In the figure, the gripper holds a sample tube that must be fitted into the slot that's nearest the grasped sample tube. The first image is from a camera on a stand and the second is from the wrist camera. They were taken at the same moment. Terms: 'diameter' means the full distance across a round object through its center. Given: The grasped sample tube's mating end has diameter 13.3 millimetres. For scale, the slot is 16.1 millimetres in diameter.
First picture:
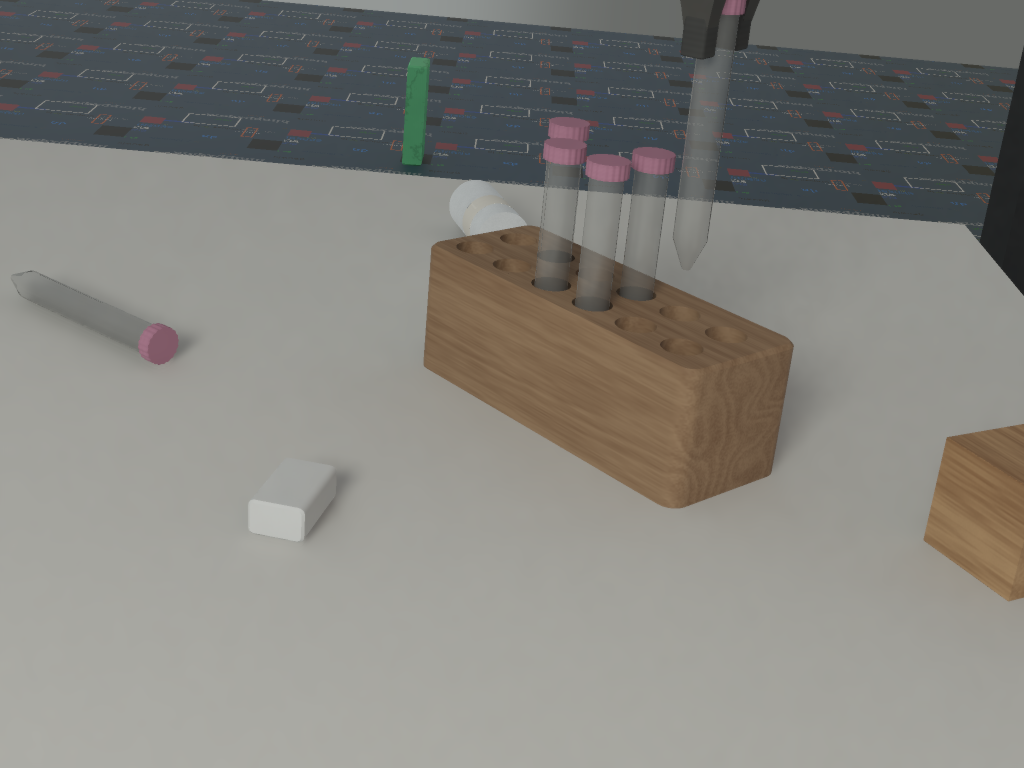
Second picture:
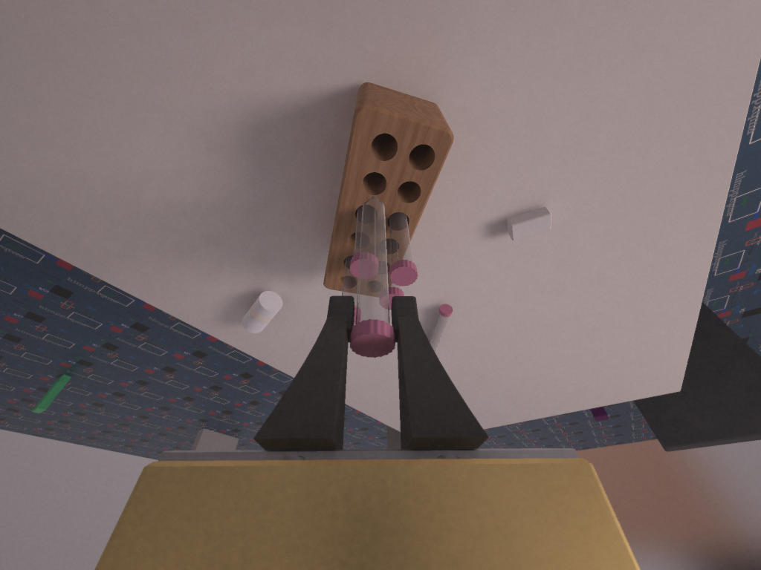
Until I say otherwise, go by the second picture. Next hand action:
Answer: It's lined up and straight, so guide it straight in.

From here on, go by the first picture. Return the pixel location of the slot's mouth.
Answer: (679, 313)

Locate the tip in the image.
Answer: (685, 268)

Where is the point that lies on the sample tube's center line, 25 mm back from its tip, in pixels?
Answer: (694, 206)

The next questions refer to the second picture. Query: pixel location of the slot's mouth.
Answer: (374, 184)

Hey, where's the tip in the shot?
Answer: (373, 198)

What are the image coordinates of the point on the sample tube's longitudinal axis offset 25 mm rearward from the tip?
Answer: (373, 221)

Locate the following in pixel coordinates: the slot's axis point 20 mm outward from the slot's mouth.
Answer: (374, 199)

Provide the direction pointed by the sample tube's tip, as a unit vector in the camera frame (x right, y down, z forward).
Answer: [-0.01, -0.72, 0.70]

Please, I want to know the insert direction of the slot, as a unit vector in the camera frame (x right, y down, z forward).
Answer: [-0.01, -0.71, 0.70]

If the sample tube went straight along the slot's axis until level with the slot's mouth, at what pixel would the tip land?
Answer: (373, 184)

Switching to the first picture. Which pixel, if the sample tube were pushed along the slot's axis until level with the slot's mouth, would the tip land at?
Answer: (679, 312)

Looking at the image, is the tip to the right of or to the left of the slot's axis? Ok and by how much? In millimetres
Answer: 0.1 mm left
